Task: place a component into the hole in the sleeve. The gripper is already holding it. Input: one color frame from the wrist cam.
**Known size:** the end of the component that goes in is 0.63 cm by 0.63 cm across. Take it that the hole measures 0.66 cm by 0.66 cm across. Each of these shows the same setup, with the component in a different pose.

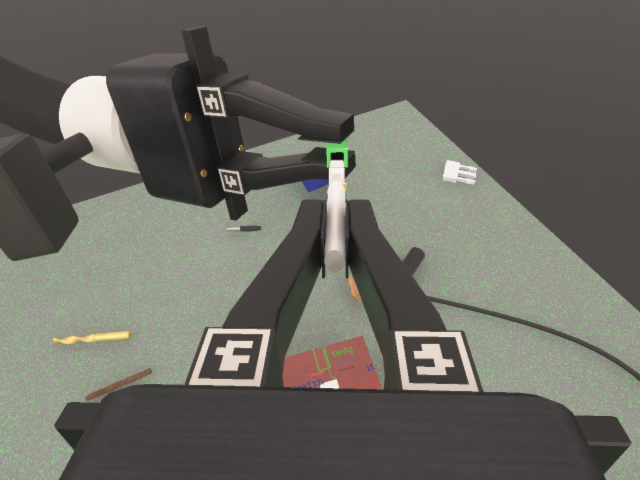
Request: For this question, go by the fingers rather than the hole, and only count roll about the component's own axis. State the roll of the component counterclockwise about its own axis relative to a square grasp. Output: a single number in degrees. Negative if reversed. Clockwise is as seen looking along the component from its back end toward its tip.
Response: 0.0
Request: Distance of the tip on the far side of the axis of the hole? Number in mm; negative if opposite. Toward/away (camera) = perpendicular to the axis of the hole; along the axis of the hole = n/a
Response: 0.0
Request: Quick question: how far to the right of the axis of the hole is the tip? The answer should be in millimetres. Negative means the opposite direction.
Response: 0.0
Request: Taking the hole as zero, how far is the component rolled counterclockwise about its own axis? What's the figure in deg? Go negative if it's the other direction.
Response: 0.0
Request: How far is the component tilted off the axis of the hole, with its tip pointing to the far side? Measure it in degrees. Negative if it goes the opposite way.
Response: 0.0
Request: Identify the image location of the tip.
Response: (337, 166)

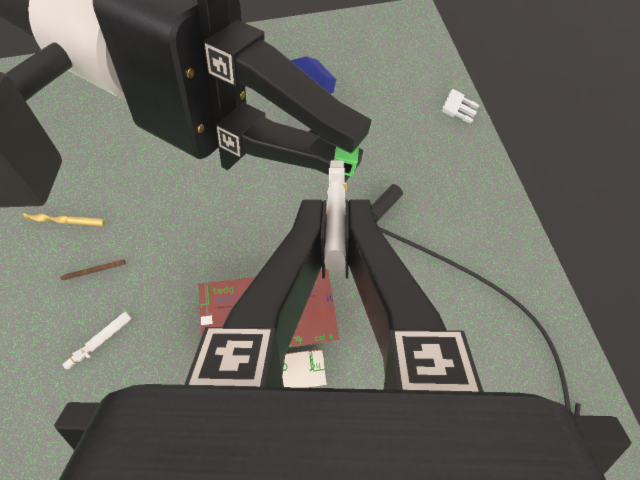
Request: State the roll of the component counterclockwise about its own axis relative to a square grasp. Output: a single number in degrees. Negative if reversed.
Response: 0.0
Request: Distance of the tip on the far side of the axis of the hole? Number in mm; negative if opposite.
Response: -1.9
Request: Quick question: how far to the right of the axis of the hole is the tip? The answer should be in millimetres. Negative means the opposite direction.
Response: -3.8
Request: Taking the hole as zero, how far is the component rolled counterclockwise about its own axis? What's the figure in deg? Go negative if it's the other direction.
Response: 12.6
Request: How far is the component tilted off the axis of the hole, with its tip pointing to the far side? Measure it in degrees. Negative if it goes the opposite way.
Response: 19.8
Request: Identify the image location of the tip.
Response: (337, 166)

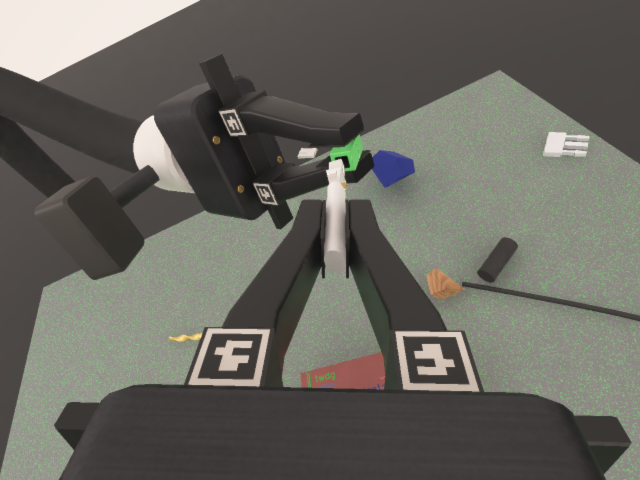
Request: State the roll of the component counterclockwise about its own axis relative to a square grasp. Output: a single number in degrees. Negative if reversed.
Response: 15.9
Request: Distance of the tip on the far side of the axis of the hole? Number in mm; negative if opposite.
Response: 1.5
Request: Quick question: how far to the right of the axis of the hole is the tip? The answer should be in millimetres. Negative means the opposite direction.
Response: -1.7
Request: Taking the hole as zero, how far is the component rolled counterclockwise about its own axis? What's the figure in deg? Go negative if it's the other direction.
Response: 1.8
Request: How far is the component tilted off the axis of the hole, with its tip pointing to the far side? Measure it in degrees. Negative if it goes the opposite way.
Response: 6.8
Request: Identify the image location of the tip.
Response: (337, 166)
